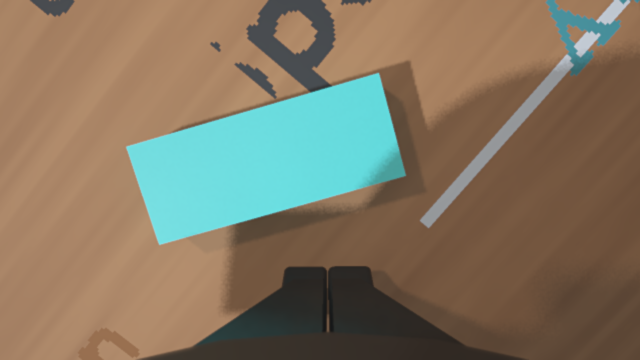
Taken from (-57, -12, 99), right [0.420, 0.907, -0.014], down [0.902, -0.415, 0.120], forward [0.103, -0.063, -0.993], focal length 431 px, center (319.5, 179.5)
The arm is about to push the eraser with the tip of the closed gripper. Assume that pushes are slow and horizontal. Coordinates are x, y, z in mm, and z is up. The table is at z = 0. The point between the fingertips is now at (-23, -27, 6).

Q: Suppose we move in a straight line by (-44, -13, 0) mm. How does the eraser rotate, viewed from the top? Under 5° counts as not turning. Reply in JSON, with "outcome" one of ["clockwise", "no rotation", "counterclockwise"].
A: {"outcome": "clockwise"}

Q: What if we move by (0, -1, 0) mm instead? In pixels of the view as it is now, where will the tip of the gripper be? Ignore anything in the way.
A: (323, 298)
